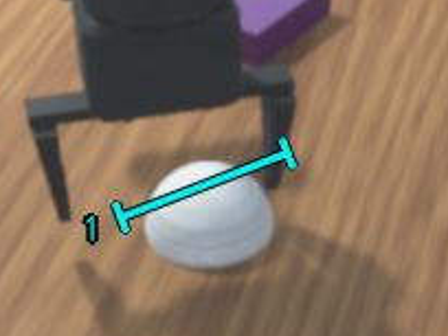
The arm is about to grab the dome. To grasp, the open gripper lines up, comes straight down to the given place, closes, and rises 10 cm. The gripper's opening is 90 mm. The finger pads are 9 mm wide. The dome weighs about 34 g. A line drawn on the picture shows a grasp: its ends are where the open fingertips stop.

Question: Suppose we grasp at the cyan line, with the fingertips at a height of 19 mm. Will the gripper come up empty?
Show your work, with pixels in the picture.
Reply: Open fingertips: (120, 217) and (287, 153)
Way in: clear.
The fingers overlap it by 11 mm from their tips.
They meet a corner or a slope.
That's too steep for friction to hold.
Answer: Yes
